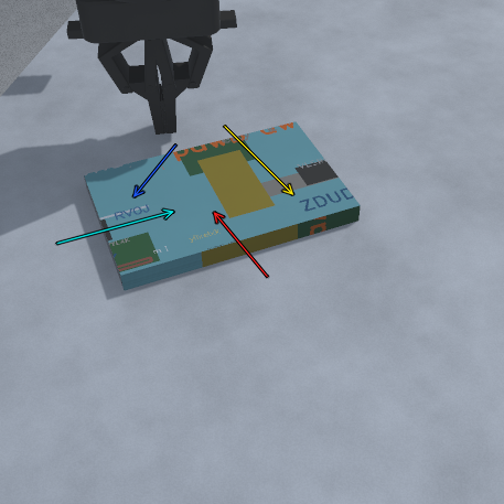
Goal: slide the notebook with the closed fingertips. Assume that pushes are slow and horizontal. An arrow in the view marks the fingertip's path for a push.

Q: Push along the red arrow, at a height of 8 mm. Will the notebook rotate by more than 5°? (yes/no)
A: yes
